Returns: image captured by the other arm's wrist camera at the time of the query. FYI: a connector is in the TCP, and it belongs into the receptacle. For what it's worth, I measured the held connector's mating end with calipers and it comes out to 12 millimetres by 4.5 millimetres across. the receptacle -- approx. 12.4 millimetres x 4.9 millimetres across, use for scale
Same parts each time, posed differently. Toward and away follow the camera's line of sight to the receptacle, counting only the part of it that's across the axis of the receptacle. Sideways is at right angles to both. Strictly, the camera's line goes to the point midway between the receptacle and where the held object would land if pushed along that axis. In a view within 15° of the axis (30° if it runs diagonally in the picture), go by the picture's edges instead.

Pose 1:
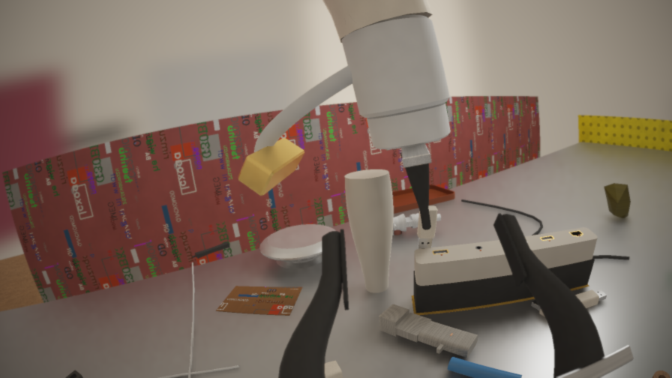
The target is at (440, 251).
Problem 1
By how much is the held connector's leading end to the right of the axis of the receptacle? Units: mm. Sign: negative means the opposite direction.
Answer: -14.6

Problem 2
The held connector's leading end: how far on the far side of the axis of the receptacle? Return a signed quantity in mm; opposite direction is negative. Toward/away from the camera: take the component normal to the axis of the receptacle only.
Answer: 6.8

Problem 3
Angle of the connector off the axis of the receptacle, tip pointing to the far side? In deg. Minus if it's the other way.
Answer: 1

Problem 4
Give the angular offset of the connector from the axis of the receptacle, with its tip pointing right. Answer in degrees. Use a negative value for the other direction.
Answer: -7
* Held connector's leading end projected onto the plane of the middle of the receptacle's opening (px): (424, 248)

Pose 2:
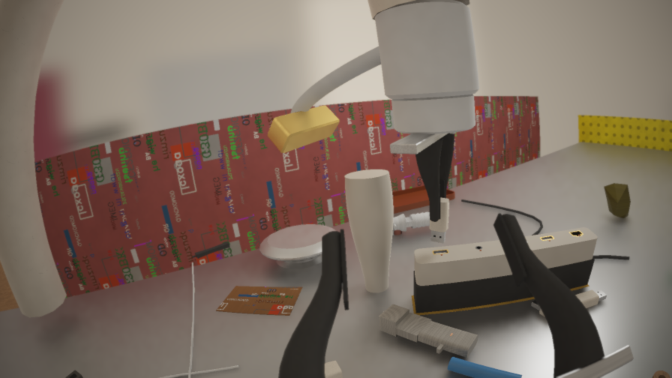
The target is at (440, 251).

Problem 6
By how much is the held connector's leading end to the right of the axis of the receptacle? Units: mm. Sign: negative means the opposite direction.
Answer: -2.4

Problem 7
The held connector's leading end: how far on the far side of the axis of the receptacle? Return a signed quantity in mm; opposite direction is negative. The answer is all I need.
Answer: 1.9

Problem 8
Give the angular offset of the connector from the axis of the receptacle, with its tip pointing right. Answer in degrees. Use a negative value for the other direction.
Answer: -3
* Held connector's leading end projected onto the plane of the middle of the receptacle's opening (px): (437, 250)

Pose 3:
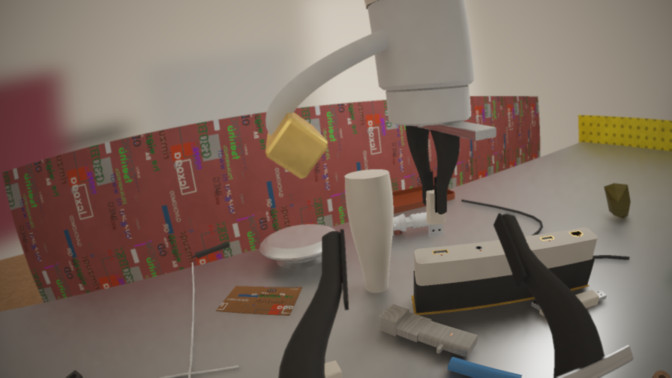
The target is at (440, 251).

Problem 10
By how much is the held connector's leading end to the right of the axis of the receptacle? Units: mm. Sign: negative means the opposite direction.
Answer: -4.4

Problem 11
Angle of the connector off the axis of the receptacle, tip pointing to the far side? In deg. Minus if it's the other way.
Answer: -5

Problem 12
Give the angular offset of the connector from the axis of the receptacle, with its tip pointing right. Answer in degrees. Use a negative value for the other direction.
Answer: 0
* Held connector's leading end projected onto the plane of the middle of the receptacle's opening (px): (435, 252)

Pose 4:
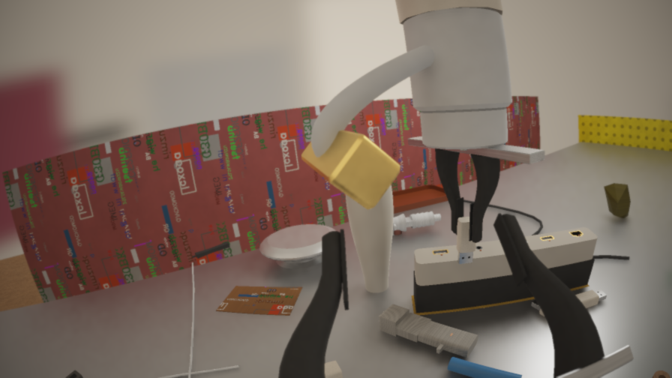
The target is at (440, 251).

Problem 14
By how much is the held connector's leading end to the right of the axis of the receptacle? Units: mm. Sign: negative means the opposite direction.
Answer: 21.7

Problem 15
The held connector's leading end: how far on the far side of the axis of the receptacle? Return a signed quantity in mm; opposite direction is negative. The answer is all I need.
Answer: -16.1

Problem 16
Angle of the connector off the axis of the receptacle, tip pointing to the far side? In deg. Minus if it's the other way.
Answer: -1

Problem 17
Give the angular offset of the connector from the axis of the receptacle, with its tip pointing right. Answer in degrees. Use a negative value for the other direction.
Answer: 0
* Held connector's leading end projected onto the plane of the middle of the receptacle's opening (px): (465, 262)

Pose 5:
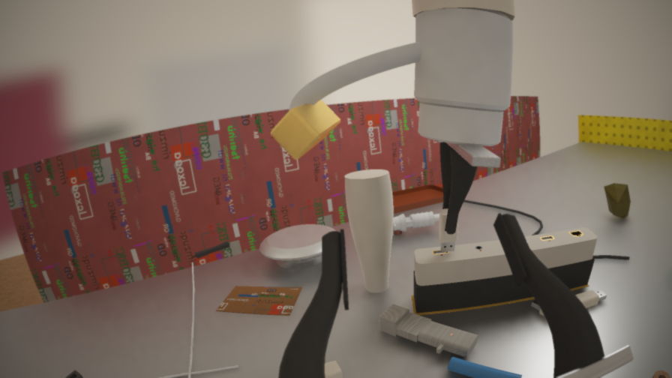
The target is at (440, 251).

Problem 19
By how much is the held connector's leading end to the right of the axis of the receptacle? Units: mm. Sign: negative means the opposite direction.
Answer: 6.1

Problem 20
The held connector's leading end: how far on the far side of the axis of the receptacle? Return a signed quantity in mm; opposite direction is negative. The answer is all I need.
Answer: -2.3

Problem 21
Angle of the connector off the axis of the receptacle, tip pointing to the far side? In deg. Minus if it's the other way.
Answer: 6

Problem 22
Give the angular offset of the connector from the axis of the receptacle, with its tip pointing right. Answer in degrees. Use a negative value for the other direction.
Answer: -1
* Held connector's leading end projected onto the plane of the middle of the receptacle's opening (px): (447, 253)

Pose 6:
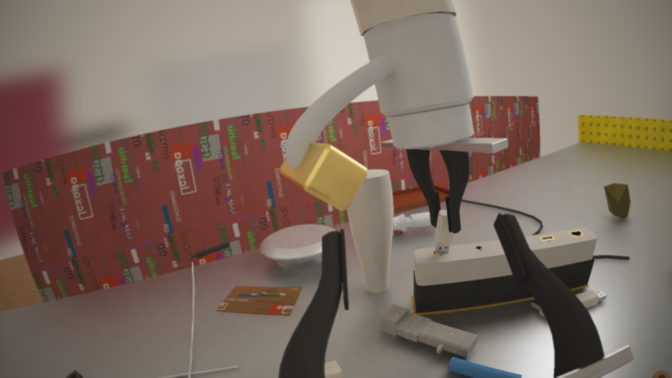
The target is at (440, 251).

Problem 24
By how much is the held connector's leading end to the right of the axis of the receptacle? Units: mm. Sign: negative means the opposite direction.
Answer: 0.9

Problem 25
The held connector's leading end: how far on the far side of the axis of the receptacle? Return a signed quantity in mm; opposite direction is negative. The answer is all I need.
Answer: -1.1

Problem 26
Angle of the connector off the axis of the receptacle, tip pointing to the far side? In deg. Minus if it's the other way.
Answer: 4

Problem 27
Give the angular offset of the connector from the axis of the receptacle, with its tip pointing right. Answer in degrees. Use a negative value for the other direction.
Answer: -8
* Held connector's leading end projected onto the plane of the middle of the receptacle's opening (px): (441, 252)

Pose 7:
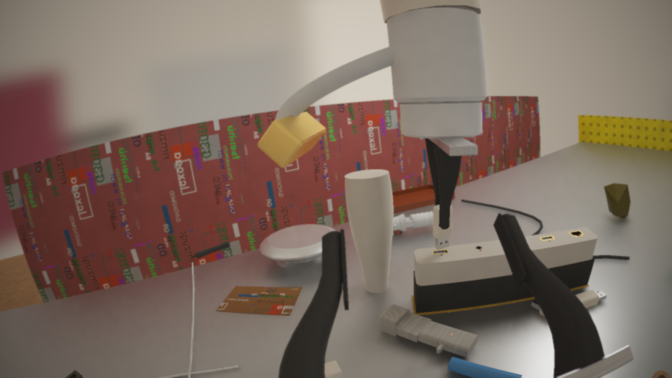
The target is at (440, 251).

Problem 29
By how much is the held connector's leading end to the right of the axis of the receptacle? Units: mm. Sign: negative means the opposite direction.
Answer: 1.4

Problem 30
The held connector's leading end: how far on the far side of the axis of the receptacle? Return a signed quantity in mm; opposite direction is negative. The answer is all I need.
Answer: -0.4

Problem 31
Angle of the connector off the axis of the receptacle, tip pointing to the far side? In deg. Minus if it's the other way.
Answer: 1

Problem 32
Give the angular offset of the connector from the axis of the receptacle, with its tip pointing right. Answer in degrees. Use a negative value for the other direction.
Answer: 0
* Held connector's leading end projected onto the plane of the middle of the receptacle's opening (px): (442, 252)

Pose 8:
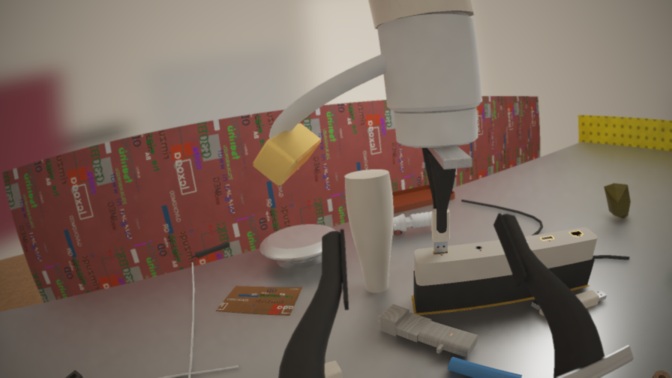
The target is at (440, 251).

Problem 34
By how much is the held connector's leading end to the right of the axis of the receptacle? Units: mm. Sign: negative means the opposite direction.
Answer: 0.0

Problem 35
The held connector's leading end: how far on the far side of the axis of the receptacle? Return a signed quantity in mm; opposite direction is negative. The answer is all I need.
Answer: 0.0

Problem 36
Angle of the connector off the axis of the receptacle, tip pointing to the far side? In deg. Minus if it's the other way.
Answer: 0

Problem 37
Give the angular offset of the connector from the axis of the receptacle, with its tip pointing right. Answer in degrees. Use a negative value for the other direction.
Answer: 0
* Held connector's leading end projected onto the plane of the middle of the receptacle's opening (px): (440, 251)
